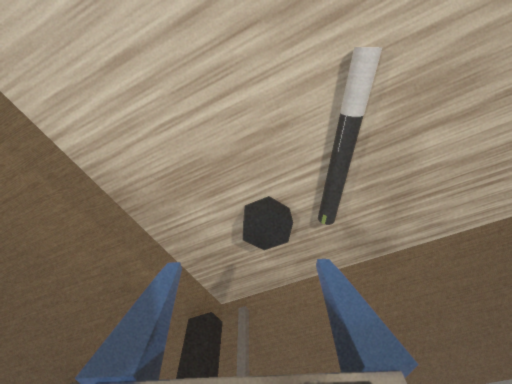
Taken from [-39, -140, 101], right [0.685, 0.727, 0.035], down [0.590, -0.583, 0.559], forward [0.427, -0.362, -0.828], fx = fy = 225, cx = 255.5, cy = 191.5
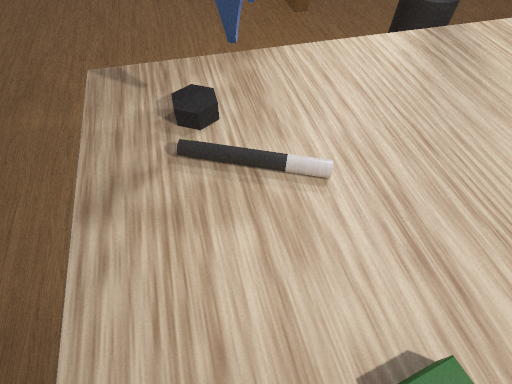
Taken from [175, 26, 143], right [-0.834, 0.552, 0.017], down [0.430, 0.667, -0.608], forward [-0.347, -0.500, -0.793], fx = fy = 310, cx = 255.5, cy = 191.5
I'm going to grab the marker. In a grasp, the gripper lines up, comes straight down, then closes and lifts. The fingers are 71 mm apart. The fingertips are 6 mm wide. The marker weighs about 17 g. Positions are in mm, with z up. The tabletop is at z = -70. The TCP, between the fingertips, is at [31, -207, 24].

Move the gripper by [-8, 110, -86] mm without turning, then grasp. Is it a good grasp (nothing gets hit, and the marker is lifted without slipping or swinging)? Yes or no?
Yes

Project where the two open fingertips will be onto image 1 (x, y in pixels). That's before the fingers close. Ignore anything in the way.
[306, 69] and [414, 70]

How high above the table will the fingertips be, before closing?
8 mm

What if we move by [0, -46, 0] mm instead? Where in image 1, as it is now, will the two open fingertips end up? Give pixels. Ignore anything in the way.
[133, 301] and [253, 297]

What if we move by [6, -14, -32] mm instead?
[187, 239] and [292, 237]

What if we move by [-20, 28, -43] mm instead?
[199, 167] and [317, 166]

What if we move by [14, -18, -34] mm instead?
[193, 245] and [293, 243]

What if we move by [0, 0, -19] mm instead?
[189, 238] and [308, 235]

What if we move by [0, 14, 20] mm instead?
[189, 288] and [354, 284]
